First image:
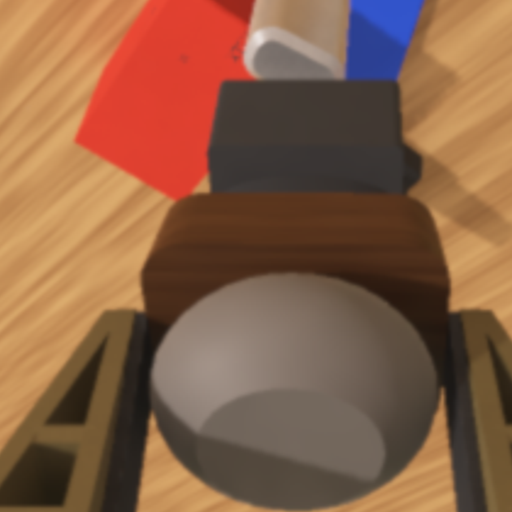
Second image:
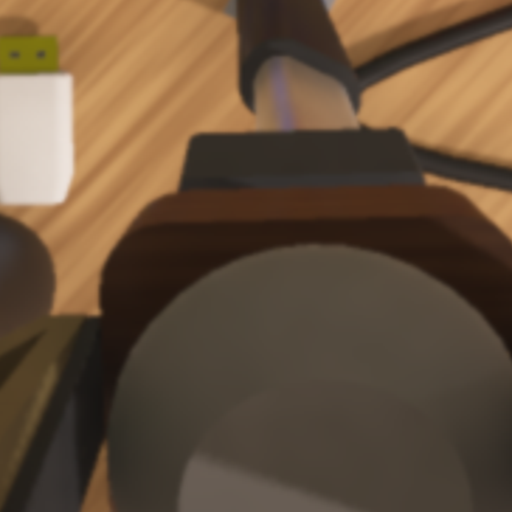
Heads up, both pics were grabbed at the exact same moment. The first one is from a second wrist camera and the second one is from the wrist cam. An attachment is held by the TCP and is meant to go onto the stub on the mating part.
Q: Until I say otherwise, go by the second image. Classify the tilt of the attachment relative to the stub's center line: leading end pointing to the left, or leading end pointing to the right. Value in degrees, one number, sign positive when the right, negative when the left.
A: 1
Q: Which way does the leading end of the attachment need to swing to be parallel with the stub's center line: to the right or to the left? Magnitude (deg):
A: Left, 1°
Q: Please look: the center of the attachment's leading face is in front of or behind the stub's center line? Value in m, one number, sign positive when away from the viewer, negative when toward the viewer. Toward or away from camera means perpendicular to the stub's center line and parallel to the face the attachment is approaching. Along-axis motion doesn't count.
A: -0.0025
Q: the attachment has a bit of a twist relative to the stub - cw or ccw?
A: ccw
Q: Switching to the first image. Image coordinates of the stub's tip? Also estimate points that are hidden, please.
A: (293, 71)
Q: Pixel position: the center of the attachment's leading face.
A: (310, 137)
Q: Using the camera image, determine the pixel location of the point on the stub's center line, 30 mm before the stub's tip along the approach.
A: (278, 176)
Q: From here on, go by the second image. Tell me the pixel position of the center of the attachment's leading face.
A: (299, 208)
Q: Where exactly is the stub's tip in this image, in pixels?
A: (320, 181)
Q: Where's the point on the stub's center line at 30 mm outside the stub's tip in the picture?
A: (339, 266)
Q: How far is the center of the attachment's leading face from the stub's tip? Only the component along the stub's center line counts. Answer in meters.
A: 0.0164 m
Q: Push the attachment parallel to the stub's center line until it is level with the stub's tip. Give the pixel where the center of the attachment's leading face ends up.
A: (292, 167)
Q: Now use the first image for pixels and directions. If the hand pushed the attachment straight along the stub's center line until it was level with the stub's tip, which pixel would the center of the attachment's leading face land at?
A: (316, 83)
